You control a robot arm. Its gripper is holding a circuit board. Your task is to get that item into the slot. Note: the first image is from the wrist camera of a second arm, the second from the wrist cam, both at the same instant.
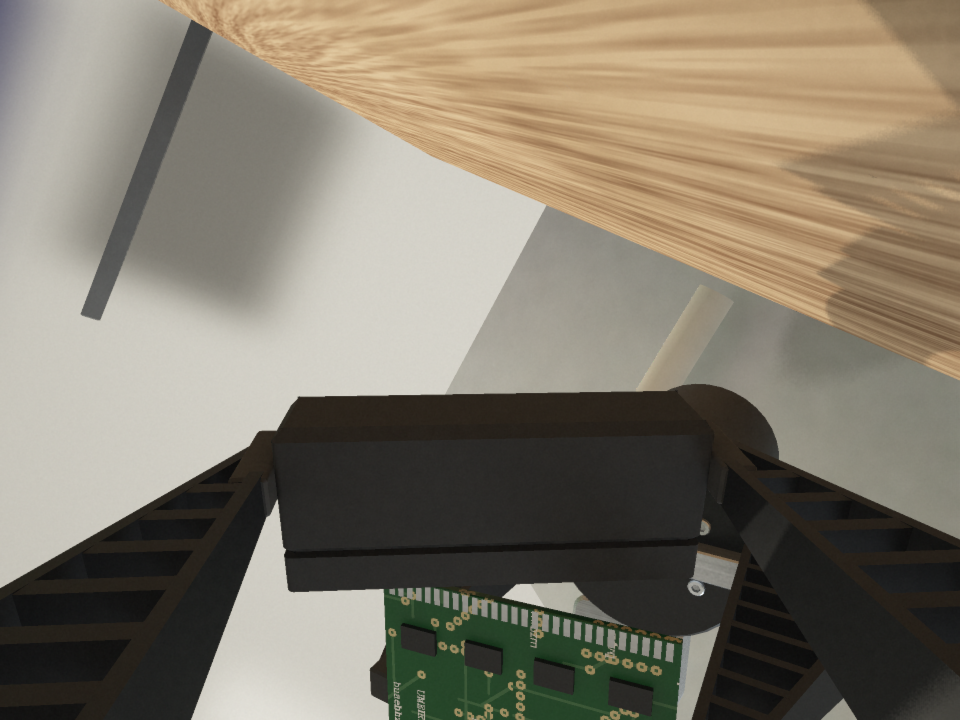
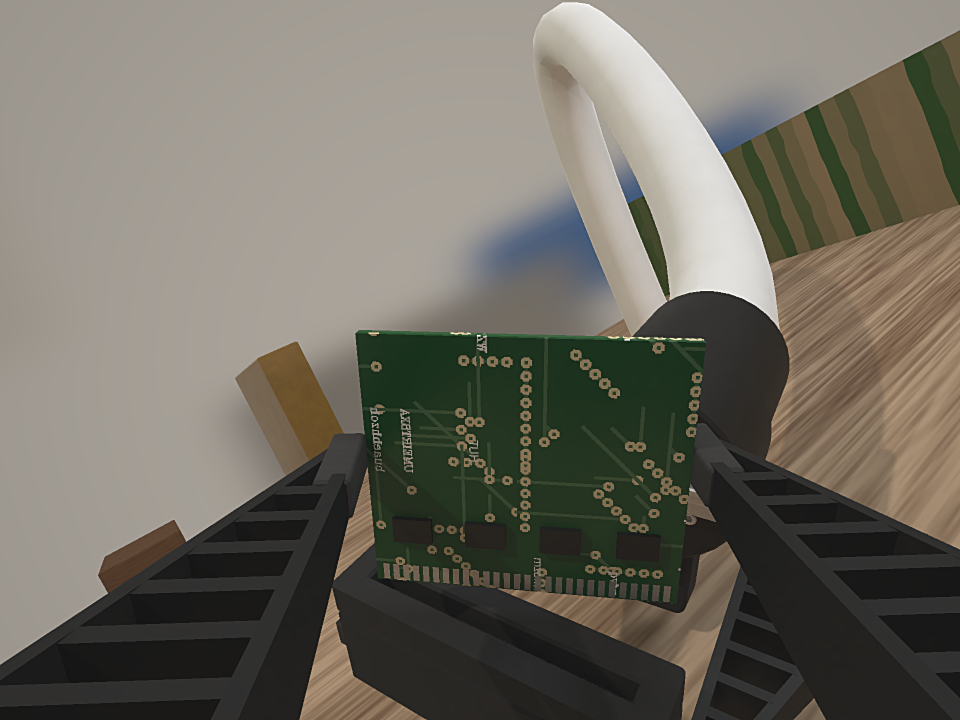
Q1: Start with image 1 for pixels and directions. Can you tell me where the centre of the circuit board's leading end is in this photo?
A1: (520, 603)

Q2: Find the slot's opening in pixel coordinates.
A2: (491, 555)

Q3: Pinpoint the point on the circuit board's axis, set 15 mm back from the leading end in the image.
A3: (519, 672)

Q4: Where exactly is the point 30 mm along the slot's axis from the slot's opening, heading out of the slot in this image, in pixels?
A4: (489, 677)

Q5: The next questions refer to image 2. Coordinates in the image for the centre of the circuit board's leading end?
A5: (522, 588)

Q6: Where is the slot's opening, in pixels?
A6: (489, 622)

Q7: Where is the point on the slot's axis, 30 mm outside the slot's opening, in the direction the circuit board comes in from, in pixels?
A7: (477, 501)

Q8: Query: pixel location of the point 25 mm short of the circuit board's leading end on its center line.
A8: (523, 476)

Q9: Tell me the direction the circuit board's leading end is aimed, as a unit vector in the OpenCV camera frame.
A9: [0.02, 0.94, 0.34]

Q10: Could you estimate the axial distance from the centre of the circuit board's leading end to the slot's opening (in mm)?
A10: 7.3 mm

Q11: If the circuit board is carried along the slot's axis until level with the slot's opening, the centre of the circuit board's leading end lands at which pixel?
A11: (524, 615)

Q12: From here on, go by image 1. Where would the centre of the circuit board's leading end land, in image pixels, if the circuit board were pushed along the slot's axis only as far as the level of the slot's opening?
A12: (522, 571)

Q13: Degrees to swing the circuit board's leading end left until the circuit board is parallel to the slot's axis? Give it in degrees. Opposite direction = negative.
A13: -1

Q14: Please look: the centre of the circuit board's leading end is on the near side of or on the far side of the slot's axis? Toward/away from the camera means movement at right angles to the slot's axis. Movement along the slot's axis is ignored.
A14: Near side

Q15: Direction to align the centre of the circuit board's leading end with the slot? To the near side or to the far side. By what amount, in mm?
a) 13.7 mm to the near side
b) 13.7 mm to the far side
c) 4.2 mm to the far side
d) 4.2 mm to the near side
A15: c

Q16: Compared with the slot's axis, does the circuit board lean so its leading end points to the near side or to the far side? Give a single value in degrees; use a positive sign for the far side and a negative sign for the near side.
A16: 6

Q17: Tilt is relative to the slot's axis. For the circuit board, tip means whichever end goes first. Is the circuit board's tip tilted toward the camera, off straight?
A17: No.

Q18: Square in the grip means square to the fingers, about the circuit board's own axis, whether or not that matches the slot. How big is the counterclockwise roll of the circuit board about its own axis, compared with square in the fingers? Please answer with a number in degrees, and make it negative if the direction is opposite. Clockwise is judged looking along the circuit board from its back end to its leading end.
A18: -10

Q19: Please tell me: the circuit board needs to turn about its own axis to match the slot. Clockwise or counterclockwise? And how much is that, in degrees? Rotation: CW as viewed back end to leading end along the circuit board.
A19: Clockwise, 25°

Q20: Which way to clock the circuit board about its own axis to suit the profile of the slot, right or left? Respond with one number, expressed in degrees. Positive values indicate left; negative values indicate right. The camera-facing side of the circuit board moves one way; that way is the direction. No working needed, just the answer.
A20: -25
